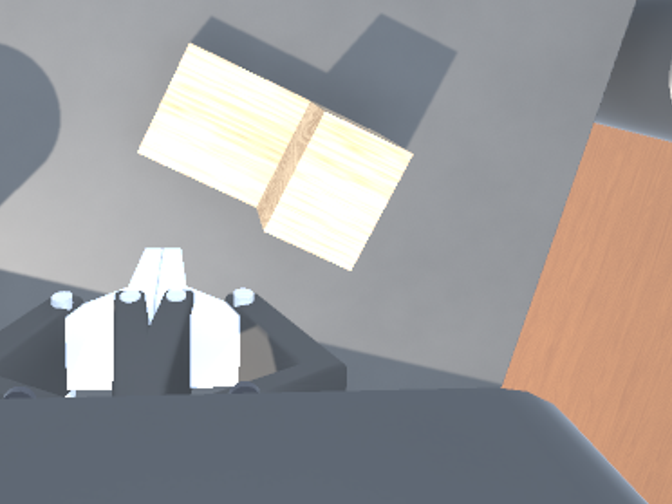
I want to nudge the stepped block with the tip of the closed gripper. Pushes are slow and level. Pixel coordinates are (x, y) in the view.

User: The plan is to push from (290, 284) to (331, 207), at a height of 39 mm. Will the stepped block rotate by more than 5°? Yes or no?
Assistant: Yes

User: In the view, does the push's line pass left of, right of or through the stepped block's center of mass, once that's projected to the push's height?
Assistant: Right of it

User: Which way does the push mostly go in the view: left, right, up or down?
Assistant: up
